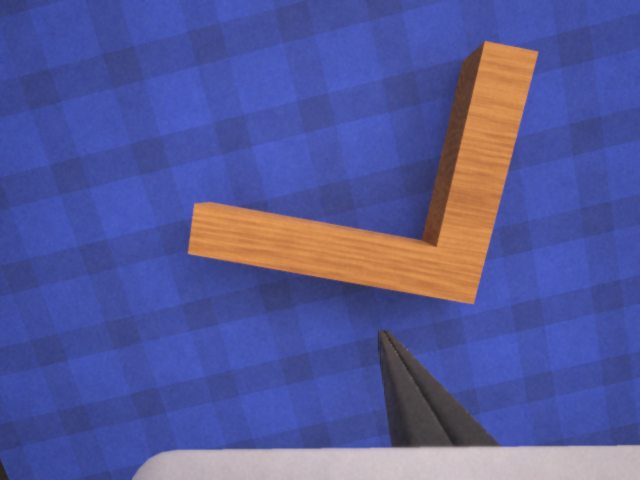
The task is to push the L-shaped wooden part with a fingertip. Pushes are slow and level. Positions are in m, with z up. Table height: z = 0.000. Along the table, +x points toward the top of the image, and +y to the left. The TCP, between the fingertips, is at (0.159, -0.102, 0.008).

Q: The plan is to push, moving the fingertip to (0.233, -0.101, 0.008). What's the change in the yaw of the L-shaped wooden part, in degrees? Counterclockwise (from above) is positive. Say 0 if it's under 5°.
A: 0
